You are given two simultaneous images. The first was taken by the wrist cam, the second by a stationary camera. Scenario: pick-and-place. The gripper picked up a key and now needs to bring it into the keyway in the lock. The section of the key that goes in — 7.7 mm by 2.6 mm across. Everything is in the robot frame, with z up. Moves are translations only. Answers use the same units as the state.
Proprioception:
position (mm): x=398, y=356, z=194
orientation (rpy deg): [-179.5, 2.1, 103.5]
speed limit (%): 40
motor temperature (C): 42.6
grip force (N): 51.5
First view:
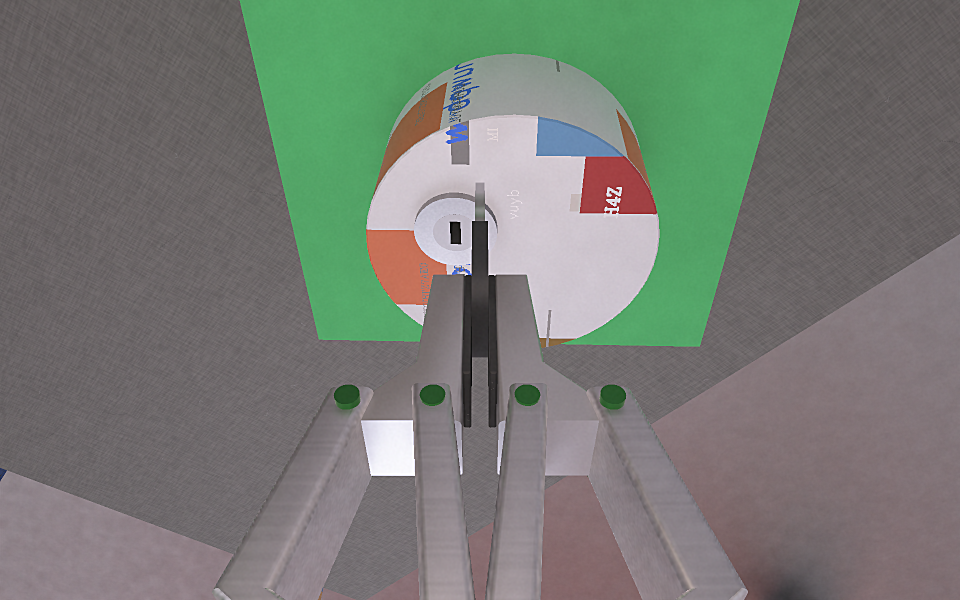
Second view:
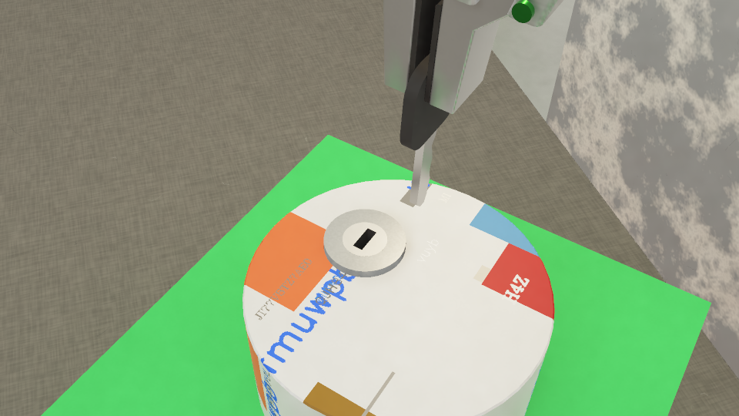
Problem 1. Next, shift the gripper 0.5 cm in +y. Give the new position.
x=398, y=361, z=194

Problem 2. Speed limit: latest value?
40%

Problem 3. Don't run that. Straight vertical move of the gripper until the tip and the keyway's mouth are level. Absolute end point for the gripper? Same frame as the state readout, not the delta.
x=398, y=356, z=190
